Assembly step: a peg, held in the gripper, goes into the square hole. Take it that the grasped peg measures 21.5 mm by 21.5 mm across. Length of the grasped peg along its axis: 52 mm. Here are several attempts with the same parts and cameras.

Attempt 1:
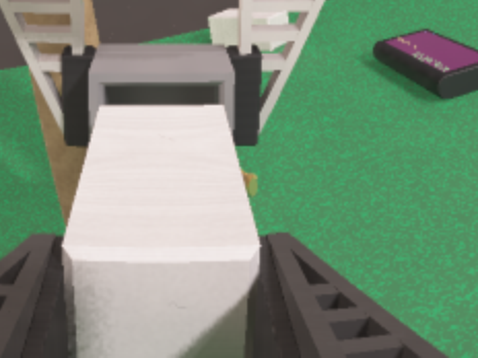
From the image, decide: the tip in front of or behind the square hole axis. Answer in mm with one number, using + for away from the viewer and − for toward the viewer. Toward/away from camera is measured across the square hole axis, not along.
0.0
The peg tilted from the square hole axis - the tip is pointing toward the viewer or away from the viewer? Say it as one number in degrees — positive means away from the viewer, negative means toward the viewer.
0
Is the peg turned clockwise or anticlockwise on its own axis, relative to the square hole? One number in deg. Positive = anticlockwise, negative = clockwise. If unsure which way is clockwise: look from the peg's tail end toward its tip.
0
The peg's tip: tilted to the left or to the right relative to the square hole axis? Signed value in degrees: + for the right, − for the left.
0
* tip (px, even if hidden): (161, 159)
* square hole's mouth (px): (161, 140)
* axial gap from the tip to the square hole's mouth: 9.2 mm

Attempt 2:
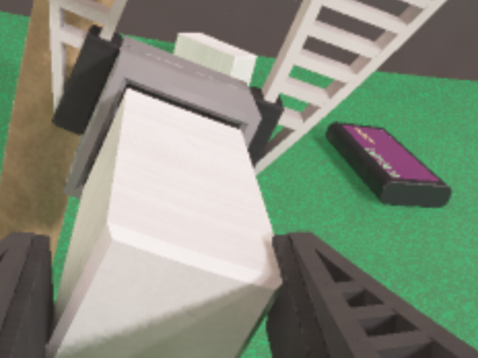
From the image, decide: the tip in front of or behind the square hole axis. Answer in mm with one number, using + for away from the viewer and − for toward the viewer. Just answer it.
0.1
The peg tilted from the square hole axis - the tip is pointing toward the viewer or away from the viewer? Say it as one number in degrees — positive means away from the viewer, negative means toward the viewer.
0
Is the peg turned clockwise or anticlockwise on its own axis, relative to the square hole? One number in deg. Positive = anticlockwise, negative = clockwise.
0
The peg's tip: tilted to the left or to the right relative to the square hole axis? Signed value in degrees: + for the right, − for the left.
0
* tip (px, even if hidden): (161, 159)
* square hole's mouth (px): (160, 158)
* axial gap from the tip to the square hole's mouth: 0.2 mm

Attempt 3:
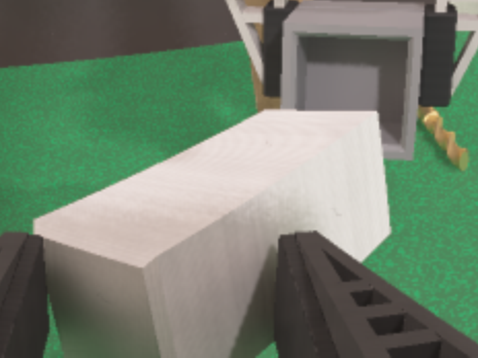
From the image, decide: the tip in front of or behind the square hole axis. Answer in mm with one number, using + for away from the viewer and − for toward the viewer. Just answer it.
5.2
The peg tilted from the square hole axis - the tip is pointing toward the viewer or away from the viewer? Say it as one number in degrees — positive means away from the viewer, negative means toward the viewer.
-7
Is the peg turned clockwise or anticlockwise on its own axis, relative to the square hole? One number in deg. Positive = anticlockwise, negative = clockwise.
11
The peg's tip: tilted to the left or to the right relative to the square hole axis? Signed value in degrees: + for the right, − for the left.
20
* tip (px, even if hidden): (330, 168)
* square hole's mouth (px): (349, 92)
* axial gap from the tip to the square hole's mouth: 23.9 mm

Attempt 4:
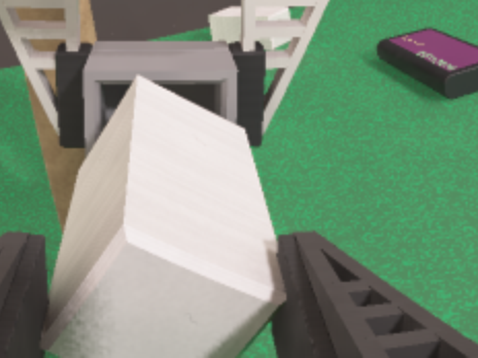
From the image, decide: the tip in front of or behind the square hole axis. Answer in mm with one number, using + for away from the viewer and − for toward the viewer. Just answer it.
0.2
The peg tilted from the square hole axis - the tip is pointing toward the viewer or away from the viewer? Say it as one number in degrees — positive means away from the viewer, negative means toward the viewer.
-3
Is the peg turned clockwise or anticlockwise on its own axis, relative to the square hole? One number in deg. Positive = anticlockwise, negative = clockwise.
-30
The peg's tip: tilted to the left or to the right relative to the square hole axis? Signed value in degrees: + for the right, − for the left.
0
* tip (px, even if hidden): (161, 148)
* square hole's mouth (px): (160, 141)
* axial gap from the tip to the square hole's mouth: 2.7 mm

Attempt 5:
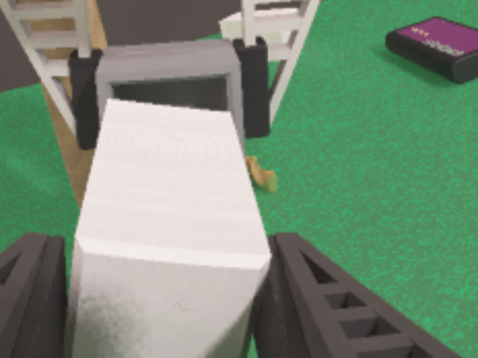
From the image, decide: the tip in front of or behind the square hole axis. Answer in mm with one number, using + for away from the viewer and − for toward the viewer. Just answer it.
0.7
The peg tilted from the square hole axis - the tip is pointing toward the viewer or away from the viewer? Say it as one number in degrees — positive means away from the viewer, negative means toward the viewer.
-1
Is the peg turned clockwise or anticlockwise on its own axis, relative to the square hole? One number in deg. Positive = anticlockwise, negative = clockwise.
-11
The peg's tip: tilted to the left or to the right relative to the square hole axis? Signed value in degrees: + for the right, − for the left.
0
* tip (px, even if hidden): (161, 159)
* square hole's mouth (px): (172, 136)
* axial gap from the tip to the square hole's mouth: 10.2 mm

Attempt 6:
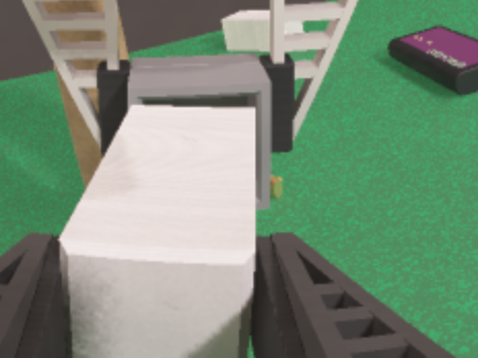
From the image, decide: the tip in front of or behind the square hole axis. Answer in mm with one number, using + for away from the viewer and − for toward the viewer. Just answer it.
-3.1
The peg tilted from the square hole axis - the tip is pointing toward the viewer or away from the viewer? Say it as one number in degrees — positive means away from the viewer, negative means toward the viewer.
1
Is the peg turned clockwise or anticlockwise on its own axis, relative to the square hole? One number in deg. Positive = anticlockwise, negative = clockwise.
-2
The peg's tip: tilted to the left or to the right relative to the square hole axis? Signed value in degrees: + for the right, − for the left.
7
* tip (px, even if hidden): (193, 160)
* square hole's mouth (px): (200, 151)
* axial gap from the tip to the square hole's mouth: 10.9 mm

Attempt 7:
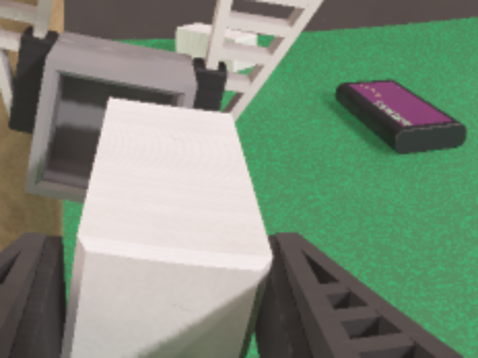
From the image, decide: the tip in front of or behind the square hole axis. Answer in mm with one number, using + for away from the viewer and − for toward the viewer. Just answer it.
1.5
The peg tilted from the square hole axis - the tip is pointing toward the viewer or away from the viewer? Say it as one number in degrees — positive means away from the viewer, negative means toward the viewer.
0
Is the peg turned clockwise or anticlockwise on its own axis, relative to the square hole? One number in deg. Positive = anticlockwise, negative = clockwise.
2
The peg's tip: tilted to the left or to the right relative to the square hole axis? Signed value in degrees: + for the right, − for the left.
0
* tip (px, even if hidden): (161, 159)
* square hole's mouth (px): (108, 142)
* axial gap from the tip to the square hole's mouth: 2.7 mm

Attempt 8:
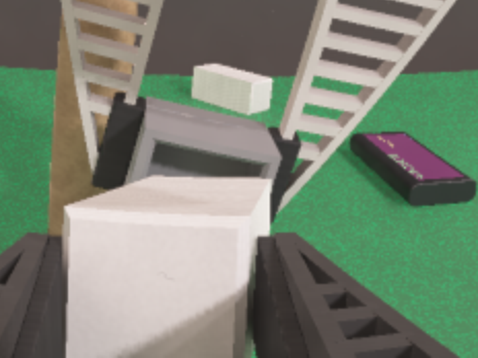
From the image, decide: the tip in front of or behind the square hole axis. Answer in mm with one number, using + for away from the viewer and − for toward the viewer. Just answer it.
0.6
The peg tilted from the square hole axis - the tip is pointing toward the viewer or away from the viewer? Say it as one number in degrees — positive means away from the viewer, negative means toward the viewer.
19
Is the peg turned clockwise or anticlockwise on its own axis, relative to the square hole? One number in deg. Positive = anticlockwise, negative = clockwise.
15
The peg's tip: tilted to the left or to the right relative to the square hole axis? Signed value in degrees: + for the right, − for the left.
9
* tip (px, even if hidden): (210, 234)
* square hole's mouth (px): (195, 205)
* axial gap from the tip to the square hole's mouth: 12.6 mm
